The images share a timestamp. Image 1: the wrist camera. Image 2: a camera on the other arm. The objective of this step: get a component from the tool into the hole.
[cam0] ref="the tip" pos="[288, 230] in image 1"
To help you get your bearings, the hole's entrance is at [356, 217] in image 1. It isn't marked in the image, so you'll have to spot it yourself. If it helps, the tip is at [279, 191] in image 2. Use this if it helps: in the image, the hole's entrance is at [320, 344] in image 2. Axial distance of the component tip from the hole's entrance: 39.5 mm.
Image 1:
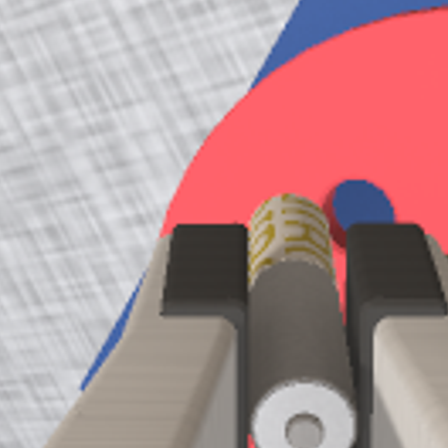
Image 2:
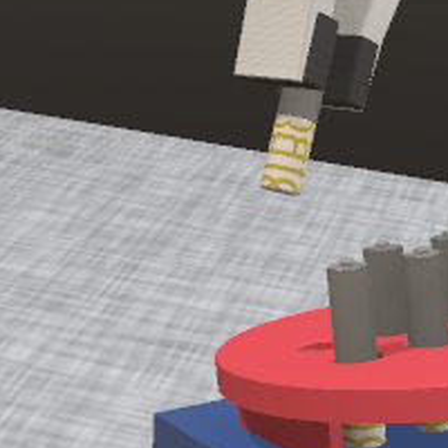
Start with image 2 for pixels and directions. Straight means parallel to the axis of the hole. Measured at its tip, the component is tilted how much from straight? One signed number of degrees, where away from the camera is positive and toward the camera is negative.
-10.5°
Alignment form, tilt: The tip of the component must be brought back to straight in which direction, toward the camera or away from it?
The tip must be brought back 10.5° away from the camera.
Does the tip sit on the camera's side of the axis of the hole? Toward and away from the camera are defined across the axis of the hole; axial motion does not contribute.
no
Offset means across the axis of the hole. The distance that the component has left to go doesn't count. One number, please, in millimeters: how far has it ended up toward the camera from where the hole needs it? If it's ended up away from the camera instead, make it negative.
-5.8 mm
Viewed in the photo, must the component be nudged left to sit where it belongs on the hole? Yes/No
No
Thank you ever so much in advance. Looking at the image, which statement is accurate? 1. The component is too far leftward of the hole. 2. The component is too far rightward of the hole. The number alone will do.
1
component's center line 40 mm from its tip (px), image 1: [302, 404]
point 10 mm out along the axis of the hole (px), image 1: [340, 234]
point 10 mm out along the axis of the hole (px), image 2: [316, 306]
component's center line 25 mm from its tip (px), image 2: [301, 97]
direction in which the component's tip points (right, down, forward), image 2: [-0.22, 0.97, -0.09]
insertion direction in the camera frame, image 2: [0.09, 0.99, 0.10]
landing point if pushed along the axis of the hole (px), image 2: [294, 342]
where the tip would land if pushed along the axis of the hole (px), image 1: [361, 164]
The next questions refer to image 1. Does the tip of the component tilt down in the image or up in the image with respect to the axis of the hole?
up
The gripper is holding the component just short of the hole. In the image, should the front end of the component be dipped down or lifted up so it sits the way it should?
down
